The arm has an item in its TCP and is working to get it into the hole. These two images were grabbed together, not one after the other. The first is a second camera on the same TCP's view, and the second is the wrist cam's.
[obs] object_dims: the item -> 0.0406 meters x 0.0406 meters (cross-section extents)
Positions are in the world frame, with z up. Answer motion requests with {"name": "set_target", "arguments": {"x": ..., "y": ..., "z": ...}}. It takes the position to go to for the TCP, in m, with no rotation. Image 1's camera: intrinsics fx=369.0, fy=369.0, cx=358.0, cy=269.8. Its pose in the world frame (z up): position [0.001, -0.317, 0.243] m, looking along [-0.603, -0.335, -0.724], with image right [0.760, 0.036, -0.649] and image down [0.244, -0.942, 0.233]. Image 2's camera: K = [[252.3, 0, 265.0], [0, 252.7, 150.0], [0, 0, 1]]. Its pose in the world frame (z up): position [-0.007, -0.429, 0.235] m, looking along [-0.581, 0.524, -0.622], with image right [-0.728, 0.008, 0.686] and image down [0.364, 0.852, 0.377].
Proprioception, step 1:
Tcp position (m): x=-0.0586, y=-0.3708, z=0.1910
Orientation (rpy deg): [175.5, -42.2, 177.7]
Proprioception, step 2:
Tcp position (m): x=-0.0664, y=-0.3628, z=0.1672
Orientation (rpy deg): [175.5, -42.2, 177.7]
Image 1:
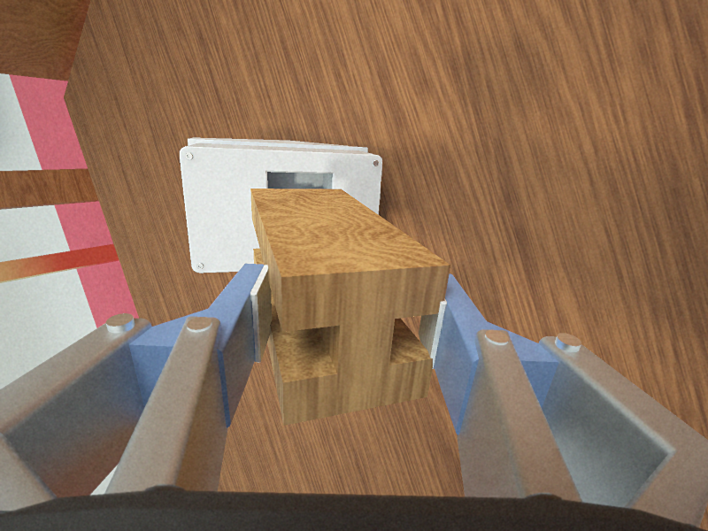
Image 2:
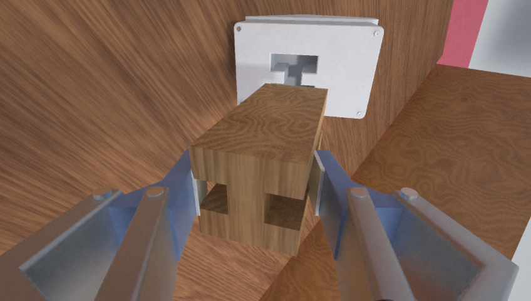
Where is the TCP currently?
x=-0.0664, y=-0.3628, z=0.1672
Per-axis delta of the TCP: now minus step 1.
x=-0.0078, y=0.0080, z=-0.0238
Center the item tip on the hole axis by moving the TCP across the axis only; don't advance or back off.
{"name": "set_target", "arguments": {"x": -0.0606, "y": -0.3664, "z": 0.1588}}
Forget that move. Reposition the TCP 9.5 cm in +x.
{"name": "set_target", "arguments": {"x": 0.0286, "y": -0.3628, "z": 0.1672}}
